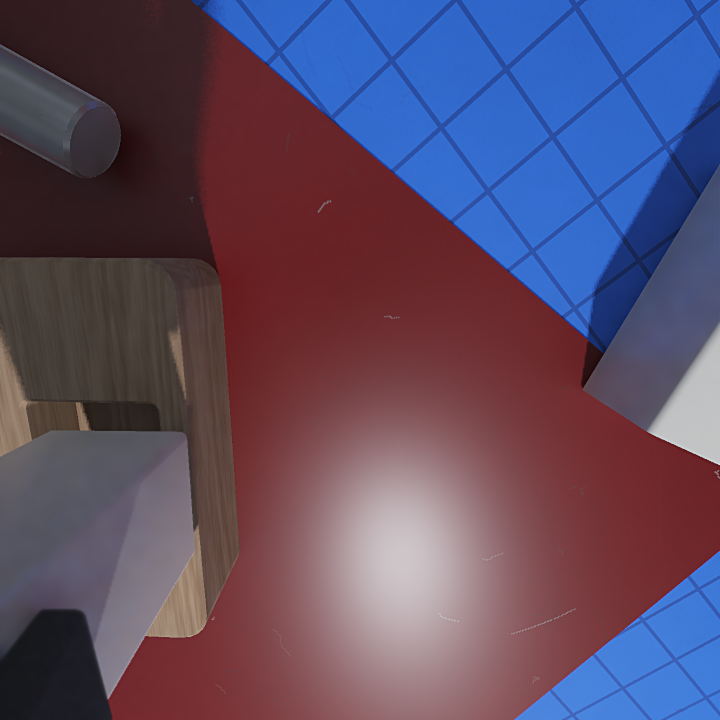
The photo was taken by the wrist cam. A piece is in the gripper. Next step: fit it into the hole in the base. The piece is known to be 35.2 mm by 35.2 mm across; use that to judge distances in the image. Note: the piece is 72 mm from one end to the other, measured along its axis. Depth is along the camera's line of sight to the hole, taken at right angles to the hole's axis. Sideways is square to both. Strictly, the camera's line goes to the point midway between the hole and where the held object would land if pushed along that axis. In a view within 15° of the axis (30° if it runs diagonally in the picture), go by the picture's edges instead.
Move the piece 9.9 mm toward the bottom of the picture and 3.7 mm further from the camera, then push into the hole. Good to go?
Not yet. That move goes the wrong way. Tilt the piece's rear end 4° further from the camera, pivoting on its leading end. Move the piece 9.9 mm toward the top of the picture and 3.7 mm further from the camera. Then guide it straight in.

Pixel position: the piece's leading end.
[123, 495]

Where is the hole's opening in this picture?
[97, 467]

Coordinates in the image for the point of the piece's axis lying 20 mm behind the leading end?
[72, 542]

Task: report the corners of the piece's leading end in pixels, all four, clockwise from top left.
[46, 430], [186, 431], [195, 555], [63, 554]

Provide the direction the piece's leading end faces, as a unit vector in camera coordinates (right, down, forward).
[-0.01, -0.20, 0.98]

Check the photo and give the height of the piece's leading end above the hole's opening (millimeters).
4.5 mm

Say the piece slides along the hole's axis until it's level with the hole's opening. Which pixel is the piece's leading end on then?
[133, 485]
